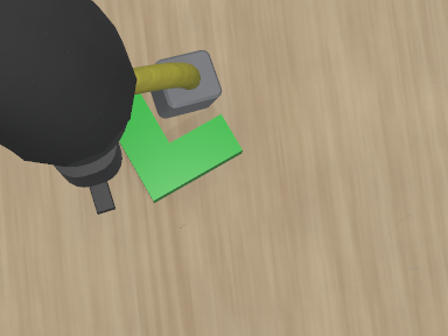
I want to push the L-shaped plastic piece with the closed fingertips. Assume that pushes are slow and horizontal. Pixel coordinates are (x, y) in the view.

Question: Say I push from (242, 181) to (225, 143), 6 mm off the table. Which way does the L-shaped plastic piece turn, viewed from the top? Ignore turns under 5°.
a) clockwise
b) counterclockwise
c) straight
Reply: b
